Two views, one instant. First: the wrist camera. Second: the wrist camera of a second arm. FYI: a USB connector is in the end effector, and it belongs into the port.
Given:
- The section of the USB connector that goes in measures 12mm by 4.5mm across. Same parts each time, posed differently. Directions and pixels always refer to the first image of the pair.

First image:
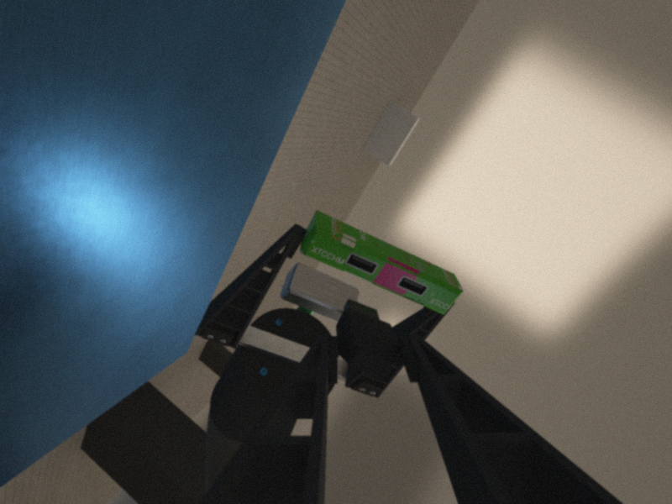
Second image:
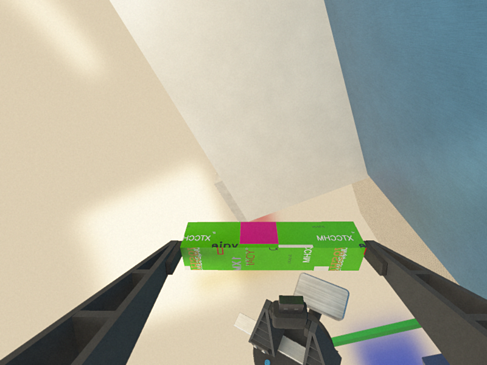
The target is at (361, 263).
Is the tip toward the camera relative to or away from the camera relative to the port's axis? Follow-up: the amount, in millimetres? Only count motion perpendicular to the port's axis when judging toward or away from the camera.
away, 4.7 mm
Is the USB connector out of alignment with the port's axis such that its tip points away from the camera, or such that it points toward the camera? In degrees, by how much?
away, 9 deg
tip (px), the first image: (360, 308)
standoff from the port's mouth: 23.8 mm

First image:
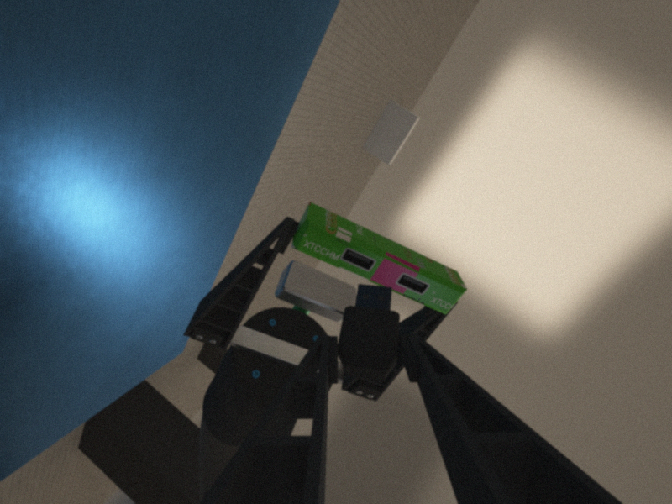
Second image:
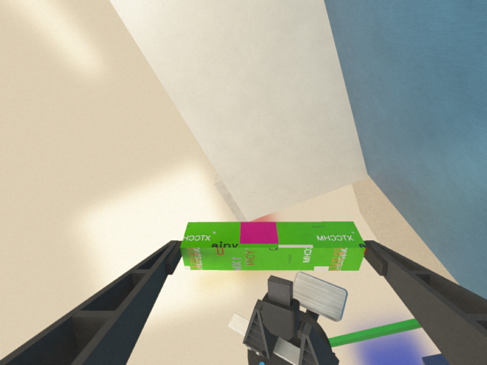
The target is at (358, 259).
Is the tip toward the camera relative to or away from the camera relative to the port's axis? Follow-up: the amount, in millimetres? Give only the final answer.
away, 3.6 mm
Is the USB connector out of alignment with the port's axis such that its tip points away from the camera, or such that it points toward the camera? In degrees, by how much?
toward, 12 deg
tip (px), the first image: (374, 289)
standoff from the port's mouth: 15.9 mm

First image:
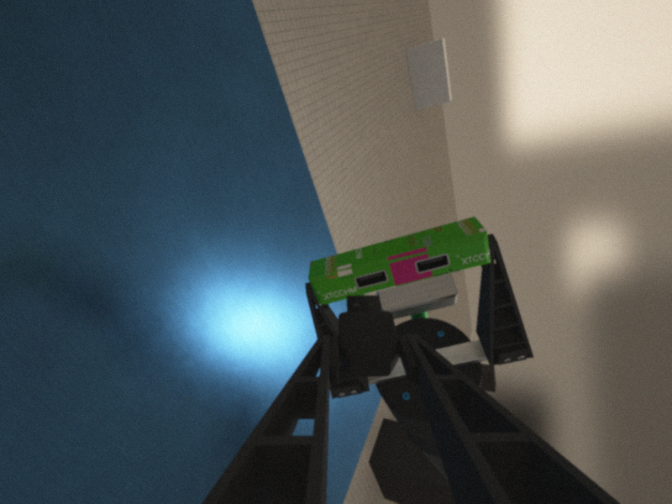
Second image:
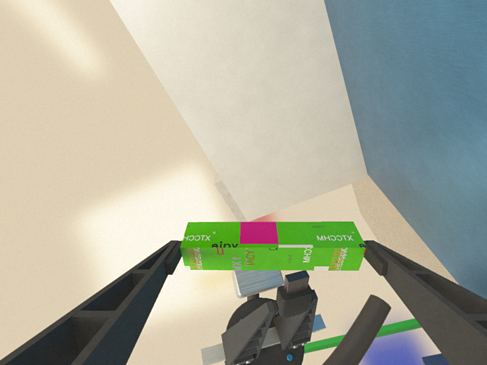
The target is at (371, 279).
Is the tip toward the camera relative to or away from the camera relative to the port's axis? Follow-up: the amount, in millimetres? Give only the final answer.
toward, 3.6 mm
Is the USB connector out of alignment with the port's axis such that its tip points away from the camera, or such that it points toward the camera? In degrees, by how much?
toward, 1 deg
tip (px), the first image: (362, 299)
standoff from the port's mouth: 18.1 mm

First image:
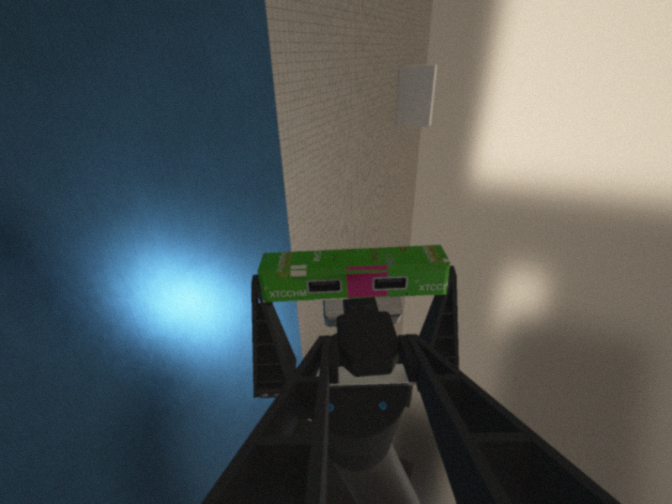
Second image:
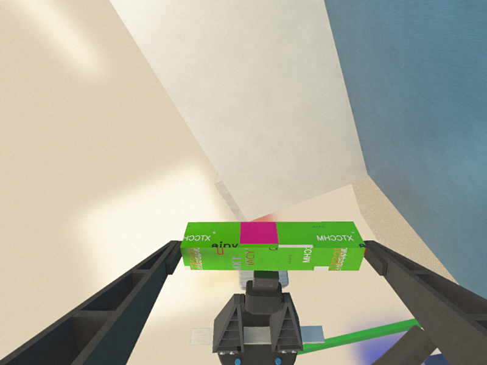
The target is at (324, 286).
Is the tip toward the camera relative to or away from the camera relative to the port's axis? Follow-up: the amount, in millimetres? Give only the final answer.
away, 1.4 mm
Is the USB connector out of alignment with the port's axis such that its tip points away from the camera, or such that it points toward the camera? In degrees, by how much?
away, 3 deg
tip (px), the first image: (358, 302)
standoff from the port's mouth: 9.2 mm
